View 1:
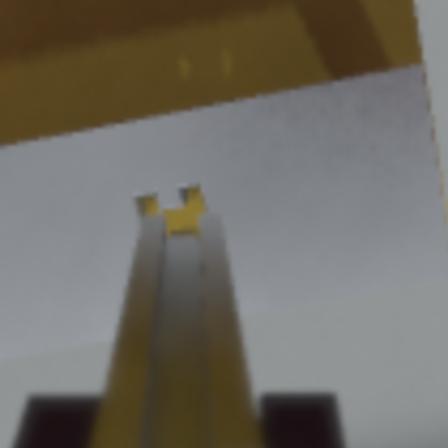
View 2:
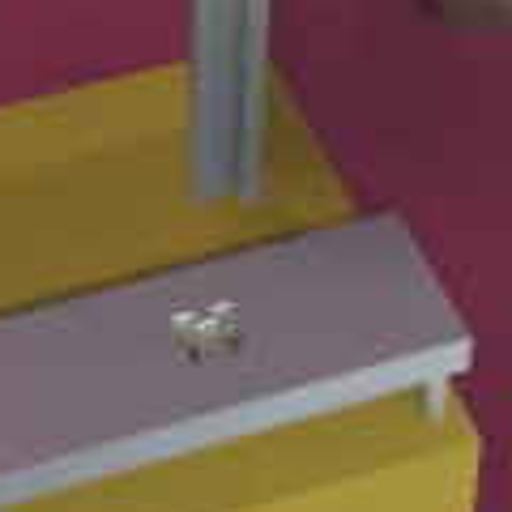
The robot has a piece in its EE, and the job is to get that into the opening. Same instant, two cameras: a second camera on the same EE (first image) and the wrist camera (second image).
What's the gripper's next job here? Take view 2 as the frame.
Tilt the piece's back end 6° to the left, pivoting on its tip. Roll it 11° anticlockwise, as seen from its back end. Move the piece 4.6 mm to the left and 1.2 mm nearer to the camera. Then slide it straight in.
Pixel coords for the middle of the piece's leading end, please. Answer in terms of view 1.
[183, 252]
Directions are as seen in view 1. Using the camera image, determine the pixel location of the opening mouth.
[174, 223]
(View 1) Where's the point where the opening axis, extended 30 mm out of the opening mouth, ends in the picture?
[147, 258]
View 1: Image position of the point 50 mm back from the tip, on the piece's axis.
[181, 359]
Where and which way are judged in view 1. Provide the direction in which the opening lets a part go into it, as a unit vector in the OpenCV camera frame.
[0.00, -0.32, 0.95]
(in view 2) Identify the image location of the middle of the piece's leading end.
[222, 181]
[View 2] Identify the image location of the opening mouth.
[210, 333]
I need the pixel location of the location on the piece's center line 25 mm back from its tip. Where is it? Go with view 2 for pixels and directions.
[226, 46]
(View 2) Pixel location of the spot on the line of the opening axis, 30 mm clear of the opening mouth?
[193, 202]
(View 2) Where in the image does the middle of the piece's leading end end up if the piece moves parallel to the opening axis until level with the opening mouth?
[237, 323]
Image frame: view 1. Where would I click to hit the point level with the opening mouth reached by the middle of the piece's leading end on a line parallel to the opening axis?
[206, 214]
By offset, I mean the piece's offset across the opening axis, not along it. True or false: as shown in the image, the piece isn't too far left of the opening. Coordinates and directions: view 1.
True
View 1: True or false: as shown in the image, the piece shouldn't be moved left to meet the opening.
False
